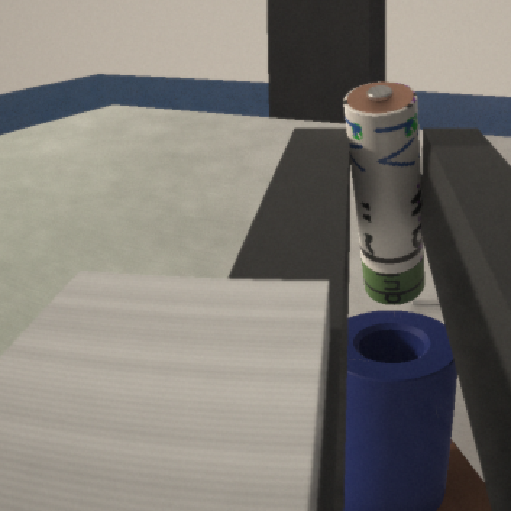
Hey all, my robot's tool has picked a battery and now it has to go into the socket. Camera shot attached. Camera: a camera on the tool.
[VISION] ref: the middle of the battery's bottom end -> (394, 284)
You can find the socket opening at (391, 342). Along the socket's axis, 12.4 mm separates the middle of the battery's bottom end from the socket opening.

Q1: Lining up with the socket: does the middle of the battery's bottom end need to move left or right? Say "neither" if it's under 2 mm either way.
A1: neither
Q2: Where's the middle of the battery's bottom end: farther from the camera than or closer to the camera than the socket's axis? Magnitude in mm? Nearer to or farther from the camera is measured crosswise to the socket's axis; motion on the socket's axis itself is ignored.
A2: 6.1 mm farther
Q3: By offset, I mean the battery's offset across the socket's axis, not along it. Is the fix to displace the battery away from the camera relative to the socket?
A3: No
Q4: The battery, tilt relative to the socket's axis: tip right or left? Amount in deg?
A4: 4° right
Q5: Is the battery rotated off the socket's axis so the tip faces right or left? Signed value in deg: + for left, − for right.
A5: -4
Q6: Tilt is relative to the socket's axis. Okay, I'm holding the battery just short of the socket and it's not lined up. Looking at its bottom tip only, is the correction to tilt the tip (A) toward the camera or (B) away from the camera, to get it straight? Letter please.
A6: A
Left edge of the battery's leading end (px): (364, 285)
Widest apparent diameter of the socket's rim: 67 px
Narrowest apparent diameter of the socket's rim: 35 px
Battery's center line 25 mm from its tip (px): (388, 200)
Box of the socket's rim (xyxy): [358, 325, 425, 360]
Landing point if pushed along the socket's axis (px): (393, 329)
